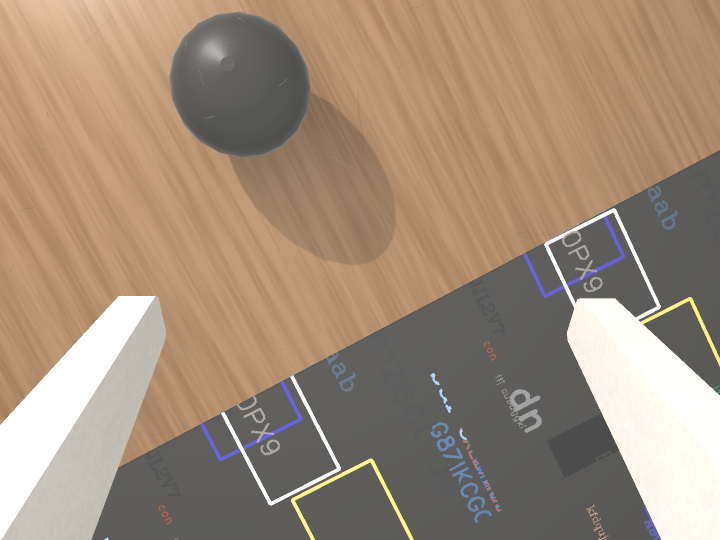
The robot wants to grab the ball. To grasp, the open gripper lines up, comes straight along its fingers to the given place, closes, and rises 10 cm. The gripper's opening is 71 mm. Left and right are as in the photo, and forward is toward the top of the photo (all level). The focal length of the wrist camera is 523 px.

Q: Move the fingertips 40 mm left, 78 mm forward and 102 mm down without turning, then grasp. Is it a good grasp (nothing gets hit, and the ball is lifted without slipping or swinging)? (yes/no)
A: yes

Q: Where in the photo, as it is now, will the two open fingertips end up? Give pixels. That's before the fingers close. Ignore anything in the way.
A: (141, 61) and (340, 66)

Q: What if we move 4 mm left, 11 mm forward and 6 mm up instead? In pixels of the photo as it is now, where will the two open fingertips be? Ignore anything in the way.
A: (123, 252) and (567, 256)

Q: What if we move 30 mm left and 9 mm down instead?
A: (16, 309) and (397, 310)

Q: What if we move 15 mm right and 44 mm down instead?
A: (278, 292) and (552, 293)

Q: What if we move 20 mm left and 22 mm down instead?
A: (102, 301) and (435, 303)
